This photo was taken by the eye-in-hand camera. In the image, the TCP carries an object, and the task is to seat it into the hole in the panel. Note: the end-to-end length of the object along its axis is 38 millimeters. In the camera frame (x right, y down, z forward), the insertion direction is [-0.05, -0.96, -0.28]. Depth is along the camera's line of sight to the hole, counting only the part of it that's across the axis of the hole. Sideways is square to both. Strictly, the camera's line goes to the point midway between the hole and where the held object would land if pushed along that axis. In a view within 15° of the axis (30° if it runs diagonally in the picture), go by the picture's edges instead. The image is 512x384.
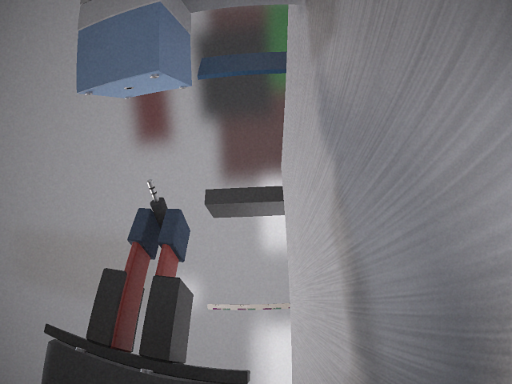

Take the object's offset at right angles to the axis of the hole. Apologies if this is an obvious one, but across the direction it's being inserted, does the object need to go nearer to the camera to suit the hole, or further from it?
further
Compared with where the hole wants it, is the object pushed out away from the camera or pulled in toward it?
Pulled in
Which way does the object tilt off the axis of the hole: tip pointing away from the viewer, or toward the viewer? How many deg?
Unclear from this view: probably between 19 deg toward and 13 deg away. I'd look again from closer, or from another side.
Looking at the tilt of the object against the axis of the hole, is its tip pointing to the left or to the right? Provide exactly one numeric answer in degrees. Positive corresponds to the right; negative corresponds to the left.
-10
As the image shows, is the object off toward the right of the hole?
Yes
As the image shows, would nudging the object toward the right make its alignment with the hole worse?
Yes
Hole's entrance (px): (129, 88)
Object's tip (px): (149, 180)
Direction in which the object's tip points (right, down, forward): [-0.15, -0.87, -0.48]
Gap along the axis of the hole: 57.5 mm
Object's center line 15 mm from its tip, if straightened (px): (153, 205)
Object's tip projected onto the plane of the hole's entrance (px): (139, 78)
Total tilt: 13 deg
